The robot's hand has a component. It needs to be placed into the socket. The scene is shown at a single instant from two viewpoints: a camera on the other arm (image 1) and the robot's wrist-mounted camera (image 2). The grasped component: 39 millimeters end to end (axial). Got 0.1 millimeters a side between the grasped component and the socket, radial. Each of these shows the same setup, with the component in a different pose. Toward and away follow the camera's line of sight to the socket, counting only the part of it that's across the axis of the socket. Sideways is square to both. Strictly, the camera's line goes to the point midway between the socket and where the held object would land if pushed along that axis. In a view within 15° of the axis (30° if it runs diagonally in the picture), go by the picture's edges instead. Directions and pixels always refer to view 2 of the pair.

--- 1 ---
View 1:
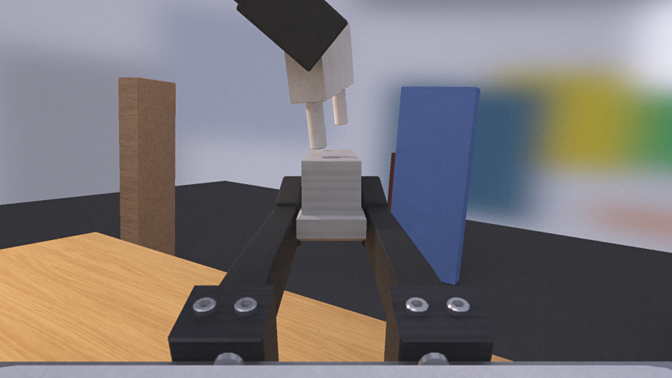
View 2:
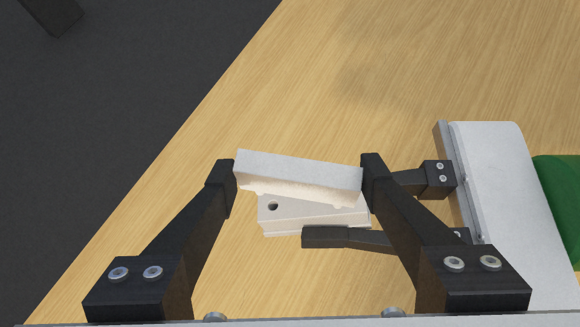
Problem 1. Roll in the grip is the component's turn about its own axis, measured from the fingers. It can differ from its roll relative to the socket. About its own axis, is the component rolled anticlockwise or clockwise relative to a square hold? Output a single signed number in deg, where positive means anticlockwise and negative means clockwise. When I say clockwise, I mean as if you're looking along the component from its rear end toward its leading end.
-12
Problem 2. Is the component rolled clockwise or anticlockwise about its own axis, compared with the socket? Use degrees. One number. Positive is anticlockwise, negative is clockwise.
-12
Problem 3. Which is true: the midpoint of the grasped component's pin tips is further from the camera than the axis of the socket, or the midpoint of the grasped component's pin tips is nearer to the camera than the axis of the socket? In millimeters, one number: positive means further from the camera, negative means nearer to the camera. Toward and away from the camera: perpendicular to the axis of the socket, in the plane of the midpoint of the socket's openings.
1.8
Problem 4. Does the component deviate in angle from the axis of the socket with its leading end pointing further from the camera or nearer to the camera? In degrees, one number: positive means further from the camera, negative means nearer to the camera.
9
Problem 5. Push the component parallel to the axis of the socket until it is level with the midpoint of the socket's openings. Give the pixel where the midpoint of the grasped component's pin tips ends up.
(300, 202)

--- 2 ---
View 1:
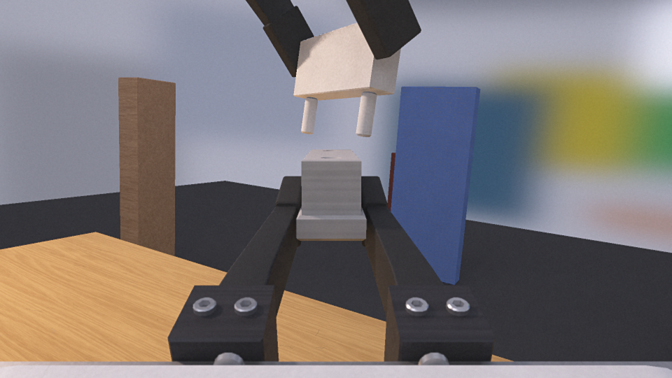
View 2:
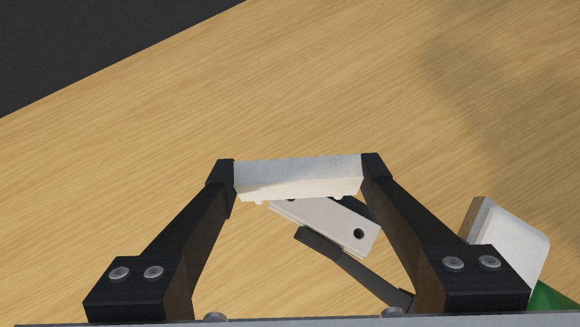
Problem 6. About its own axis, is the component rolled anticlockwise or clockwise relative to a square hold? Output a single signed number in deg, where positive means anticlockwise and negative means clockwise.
1
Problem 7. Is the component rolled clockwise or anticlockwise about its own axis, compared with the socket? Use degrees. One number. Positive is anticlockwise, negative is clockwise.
32
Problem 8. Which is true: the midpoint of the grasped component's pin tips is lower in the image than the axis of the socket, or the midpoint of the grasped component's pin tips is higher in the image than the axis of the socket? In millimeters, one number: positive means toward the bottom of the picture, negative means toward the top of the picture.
-8.0
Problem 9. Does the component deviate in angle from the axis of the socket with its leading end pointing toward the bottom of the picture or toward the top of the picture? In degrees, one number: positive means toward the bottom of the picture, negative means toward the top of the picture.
9
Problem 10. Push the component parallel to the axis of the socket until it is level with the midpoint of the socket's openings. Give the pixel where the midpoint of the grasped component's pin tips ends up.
(298, 199)

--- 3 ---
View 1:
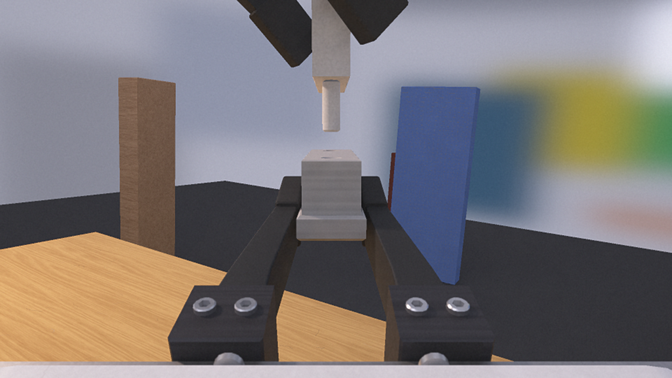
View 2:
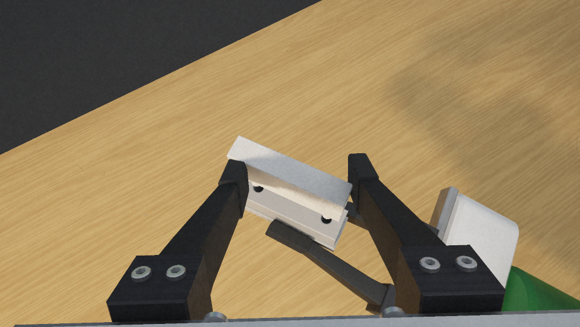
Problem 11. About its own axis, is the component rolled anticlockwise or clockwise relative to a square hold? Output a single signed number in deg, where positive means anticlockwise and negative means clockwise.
-28
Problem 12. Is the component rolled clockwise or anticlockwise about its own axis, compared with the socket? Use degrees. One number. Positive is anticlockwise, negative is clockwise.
0
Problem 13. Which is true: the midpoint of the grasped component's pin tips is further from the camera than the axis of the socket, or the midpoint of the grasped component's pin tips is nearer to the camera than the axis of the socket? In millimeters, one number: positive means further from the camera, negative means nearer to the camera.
0.0
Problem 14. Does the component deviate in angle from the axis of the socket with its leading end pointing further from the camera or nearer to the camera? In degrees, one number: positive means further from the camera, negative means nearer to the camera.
0
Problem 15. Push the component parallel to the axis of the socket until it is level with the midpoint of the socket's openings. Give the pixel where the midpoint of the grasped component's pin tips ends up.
(291, 202)

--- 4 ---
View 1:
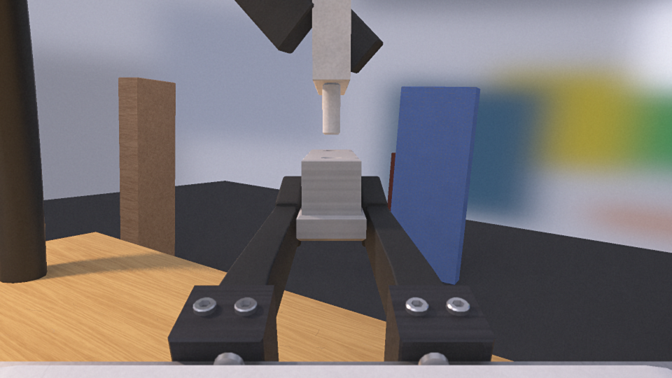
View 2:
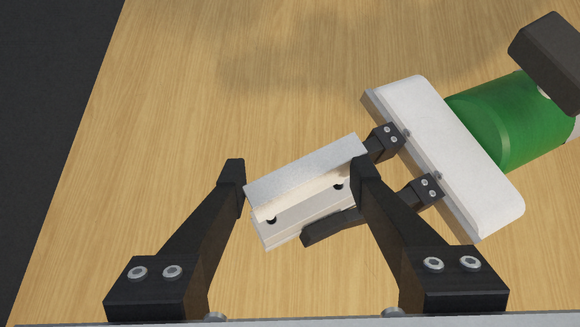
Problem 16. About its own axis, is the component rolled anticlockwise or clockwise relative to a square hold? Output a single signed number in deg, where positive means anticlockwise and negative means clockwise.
26
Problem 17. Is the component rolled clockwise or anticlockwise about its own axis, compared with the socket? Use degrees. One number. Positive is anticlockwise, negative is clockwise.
0
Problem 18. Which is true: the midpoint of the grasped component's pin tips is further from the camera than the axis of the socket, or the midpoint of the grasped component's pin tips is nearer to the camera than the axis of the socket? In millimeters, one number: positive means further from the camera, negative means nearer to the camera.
0.0
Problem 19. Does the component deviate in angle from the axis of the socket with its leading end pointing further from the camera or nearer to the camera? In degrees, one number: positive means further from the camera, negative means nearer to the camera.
0
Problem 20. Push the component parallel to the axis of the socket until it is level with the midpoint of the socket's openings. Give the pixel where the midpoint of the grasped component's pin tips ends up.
(304, 201)

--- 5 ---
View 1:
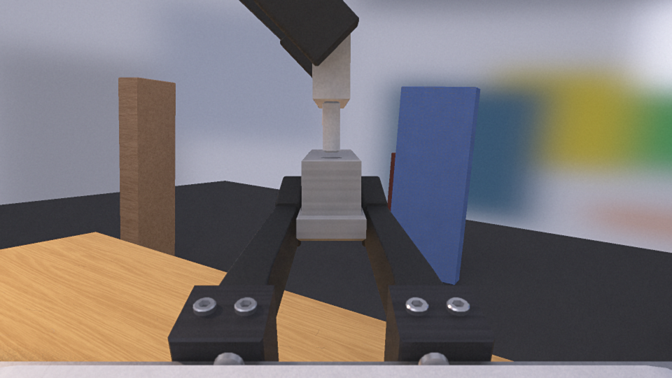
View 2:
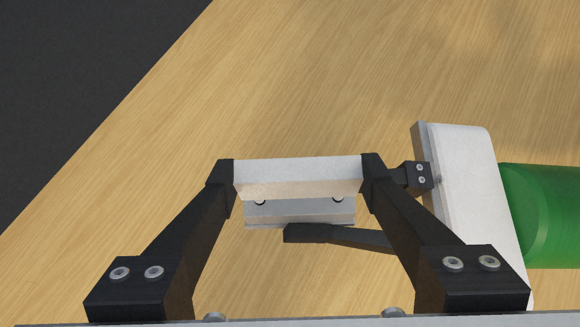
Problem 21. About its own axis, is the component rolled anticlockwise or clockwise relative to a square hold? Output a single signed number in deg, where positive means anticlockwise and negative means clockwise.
0
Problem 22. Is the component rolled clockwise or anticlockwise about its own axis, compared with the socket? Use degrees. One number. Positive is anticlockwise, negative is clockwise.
0
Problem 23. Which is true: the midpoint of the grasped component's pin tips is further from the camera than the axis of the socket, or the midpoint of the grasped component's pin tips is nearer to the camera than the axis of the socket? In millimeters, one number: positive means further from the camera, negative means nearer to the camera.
0.0
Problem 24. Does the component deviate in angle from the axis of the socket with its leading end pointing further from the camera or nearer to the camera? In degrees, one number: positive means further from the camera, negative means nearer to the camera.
0
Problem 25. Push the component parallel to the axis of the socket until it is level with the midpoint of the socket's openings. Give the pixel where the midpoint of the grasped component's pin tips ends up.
(298, 198)

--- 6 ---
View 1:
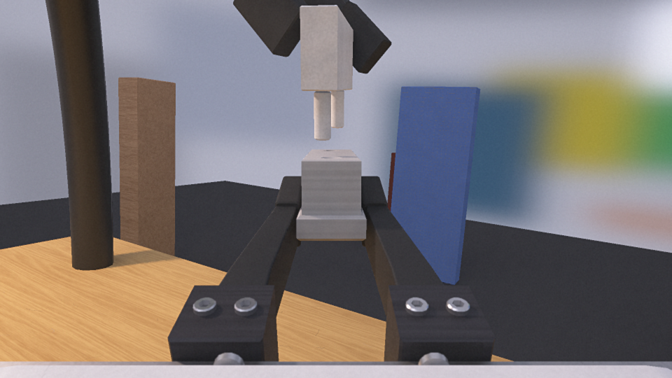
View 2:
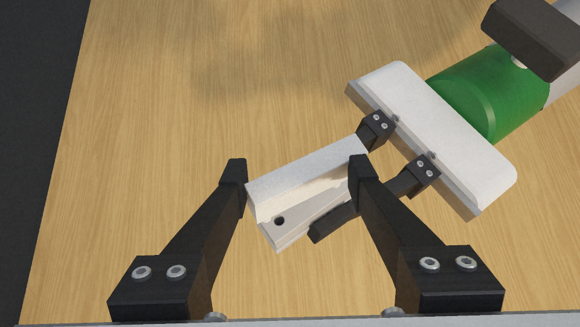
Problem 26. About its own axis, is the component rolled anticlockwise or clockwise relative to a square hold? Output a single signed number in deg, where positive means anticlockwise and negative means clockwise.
27
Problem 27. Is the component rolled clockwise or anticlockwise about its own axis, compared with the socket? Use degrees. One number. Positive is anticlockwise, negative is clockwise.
-8
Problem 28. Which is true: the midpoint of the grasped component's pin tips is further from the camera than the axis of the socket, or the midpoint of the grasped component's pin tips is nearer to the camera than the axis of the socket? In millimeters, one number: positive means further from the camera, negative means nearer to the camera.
-3.7
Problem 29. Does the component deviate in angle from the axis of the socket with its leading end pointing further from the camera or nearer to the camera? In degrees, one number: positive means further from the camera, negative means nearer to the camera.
-3
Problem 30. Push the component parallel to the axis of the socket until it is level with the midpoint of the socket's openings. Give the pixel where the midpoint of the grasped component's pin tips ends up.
(301, 204)
